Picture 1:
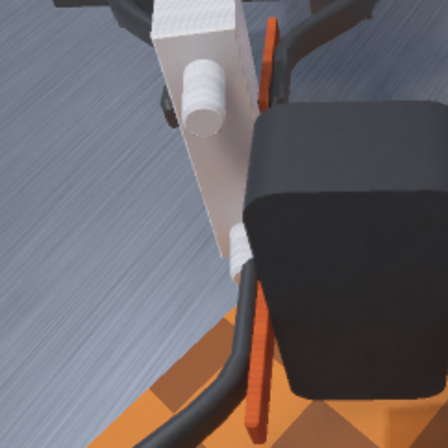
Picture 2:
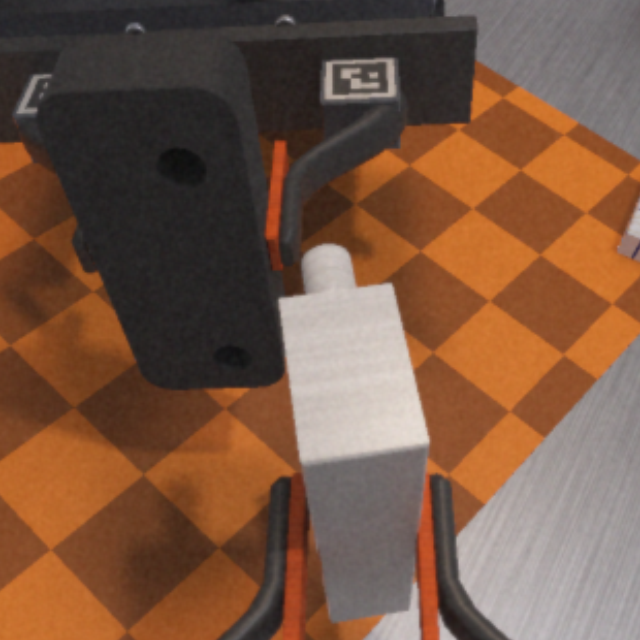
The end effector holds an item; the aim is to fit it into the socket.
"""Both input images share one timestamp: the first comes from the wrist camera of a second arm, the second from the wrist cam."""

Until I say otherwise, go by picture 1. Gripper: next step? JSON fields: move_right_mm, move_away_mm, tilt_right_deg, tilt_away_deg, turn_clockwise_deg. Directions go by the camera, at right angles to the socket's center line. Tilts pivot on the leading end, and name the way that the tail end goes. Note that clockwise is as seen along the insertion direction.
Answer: {"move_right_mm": 21.2, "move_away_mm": -9.9, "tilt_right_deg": 8, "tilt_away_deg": -7, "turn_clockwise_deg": -1}
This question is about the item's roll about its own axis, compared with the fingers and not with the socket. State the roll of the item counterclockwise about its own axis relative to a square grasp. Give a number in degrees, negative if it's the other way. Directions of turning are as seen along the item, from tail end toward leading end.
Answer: 0
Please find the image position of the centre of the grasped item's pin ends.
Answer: (228, 209)
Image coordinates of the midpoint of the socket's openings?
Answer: (336, 246)
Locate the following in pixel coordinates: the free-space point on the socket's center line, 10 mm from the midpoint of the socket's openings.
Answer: (337, 201)
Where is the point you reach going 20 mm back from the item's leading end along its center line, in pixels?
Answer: (227, 142)
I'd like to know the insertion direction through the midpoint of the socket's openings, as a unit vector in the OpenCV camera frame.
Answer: [0.01, 0.78, -0.63]
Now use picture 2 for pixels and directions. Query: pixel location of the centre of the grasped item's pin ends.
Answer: (332, 347)
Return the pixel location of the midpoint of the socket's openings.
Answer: (210, 276)
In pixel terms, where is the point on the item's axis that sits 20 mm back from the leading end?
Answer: (349, 444)
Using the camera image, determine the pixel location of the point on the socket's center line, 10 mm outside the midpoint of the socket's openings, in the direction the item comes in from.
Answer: (204, 315)
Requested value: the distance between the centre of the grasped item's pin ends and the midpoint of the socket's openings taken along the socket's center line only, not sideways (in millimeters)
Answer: 13
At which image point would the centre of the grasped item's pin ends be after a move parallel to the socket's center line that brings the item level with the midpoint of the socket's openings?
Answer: (334, 295)
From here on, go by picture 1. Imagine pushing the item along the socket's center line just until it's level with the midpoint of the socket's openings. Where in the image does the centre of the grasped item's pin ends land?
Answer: (220, 265)
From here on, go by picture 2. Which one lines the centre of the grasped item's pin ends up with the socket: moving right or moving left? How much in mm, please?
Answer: 23 mm left
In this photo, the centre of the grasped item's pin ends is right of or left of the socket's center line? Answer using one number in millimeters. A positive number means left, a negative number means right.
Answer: -23
